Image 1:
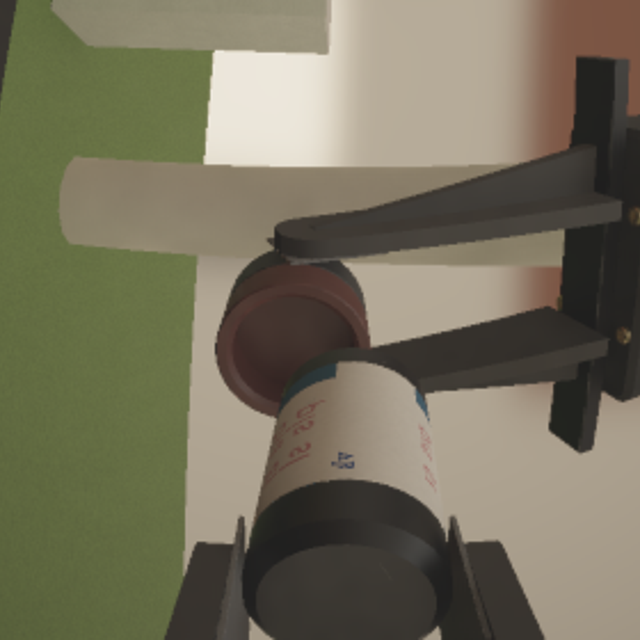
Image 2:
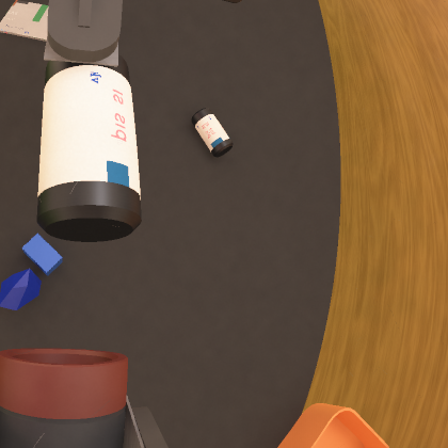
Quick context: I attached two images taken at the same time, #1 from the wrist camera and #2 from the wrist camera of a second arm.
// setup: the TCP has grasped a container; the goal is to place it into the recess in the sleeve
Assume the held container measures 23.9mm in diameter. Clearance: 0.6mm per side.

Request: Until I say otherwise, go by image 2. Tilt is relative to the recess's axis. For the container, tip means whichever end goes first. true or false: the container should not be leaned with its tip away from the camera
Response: false
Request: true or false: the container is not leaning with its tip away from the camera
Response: true
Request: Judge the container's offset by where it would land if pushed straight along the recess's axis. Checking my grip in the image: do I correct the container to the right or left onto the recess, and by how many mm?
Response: Left, 5 mm
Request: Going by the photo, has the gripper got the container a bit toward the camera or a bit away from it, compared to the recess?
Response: A bit toward the camera, 11 mm.
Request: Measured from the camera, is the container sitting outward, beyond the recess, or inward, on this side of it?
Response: Inward
